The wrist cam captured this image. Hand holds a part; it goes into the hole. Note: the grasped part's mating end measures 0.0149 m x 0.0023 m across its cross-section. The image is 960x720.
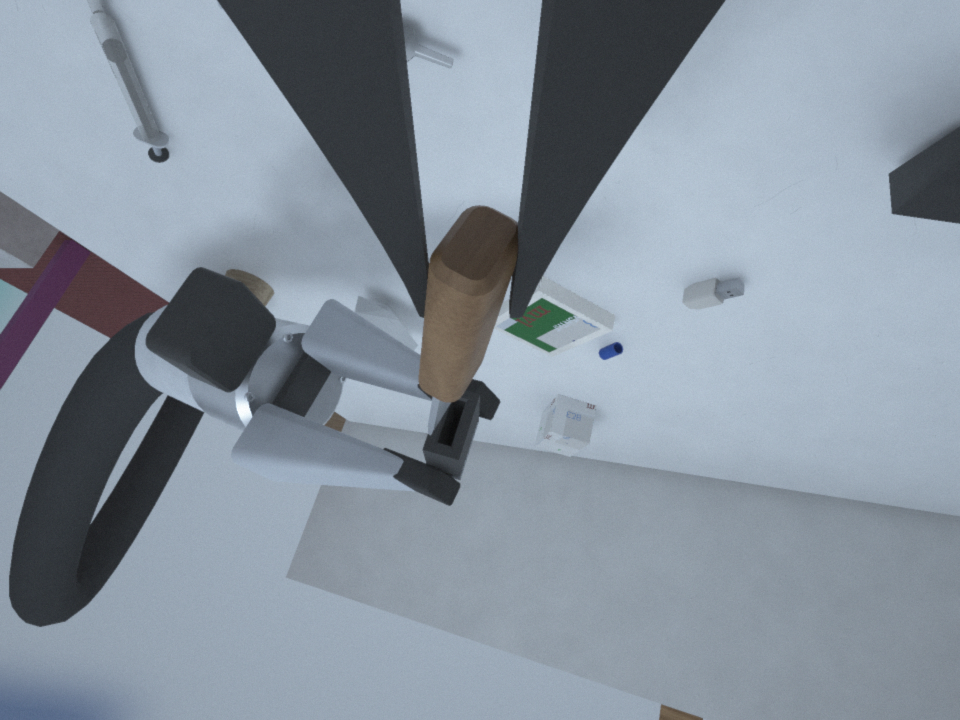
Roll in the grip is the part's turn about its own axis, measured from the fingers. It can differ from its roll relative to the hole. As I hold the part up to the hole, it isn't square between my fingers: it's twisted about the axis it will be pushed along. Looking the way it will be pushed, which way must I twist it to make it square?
Counterclockwise

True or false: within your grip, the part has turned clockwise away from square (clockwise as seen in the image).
True

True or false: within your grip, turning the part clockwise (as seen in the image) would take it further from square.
True

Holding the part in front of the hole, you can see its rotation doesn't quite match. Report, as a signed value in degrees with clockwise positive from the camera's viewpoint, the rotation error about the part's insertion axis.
+12 degrees

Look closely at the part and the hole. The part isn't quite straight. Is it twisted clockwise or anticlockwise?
clockwise

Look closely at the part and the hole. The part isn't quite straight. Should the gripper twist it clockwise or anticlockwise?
anticlockwise

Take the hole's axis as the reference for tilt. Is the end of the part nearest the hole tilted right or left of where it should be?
left

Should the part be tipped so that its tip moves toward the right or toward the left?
Its tip should move toward the right.

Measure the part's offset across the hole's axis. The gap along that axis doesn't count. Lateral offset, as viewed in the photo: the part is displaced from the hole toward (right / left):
Left

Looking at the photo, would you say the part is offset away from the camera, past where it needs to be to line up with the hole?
No

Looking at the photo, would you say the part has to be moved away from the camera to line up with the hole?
Yes

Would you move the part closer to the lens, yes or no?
No
